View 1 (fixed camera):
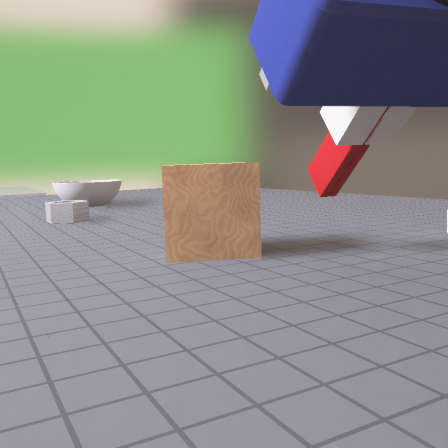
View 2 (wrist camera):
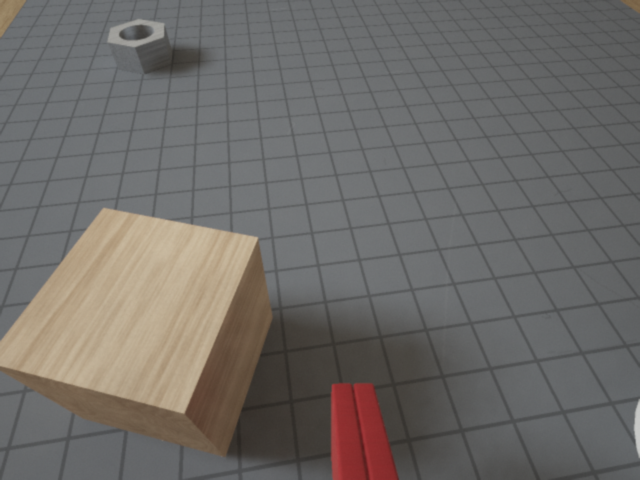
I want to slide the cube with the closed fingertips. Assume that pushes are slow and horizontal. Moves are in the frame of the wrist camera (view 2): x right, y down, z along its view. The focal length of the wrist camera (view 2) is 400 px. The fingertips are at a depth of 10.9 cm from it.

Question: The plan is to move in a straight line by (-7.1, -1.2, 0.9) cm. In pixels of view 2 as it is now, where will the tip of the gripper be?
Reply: (110, 362)

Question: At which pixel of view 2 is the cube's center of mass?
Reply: (165, 333)

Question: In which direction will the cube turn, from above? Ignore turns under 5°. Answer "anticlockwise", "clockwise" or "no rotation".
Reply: clockwise

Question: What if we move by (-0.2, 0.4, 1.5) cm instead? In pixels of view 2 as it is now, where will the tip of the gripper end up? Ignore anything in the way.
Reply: (340, 408)

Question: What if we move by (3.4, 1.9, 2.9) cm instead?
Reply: (444, 434)

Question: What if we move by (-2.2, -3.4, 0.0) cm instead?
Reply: (272, 293)

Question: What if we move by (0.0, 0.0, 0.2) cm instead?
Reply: (350, 415)

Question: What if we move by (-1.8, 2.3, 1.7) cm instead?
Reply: (289, 466)

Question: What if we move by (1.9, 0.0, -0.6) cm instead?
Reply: (428, 428)

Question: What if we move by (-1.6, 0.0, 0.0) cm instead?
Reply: (292, 417)
